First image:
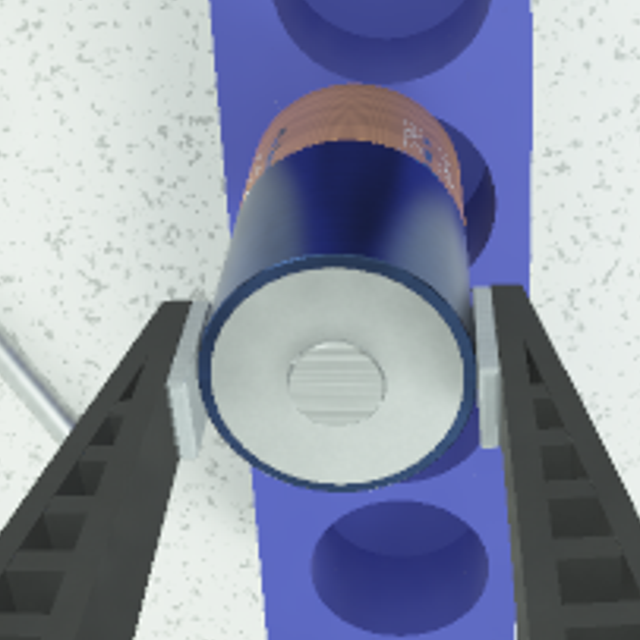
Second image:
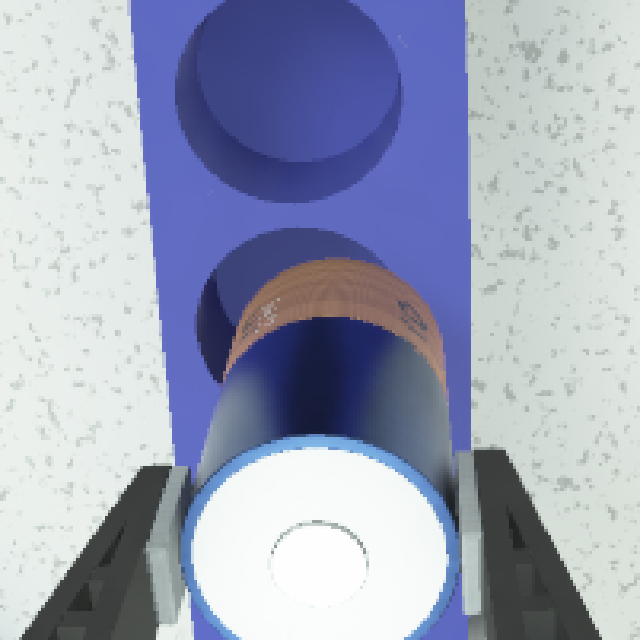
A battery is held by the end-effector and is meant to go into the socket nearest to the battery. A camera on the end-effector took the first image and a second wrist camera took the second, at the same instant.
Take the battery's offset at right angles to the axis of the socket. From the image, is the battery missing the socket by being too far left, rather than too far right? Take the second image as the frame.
No
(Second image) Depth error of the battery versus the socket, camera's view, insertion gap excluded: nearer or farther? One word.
farther
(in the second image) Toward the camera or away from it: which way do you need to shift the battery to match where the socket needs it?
Toward
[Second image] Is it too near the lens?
No
